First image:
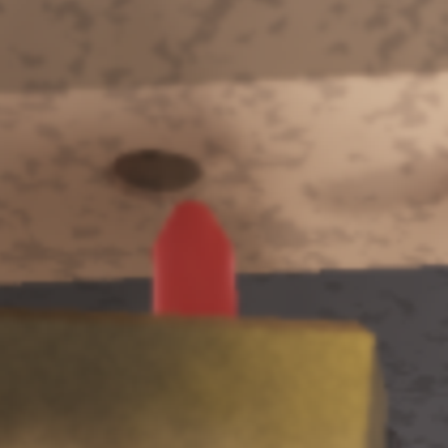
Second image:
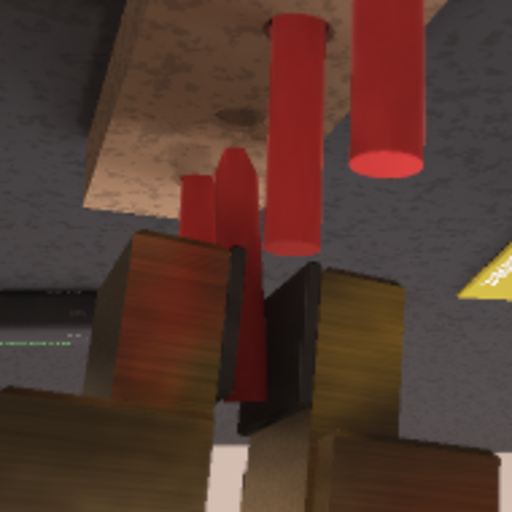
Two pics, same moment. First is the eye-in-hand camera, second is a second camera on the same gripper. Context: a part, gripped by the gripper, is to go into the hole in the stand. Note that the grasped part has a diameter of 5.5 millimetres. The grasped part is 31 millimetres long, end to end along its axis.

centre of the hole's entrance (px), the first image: [157, 177]
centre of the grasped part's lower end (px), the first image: [191, 212]
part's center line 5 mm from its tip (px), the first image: [193, 270]
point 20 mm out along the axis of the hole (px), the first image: [142, 440]
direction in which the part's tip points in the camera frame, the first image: [-0.13, -0.87, 0.48]
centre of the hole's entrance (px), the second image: [240, 120]
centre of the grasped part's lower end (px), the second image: [234, 149]
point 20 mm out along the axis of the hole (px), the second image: [234, 278]
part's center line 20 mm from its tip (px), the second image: [241, 308]
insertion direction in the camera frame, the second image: [0.00, -0.98, 0.21]
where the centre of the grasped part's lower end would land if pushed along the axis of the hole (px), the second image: [235, 128]
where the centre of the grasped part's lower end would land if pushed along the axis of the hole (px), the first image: [192, 176]

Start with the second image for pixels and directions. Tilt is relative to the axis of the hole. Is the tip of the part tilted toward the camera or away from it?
toward

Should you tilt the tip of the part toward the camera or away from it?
away

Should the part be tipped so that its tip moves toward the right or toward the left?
Its tip should move toward the right.

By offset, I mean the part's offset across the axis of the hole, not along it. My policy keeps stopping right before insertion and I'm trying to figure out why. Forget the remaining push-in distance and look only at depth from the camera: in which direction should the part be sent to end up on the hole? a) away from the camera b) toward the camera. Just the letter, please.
b

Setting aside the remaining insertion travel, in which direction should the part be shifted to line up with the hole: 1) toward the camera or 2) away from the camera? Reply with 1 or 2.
1
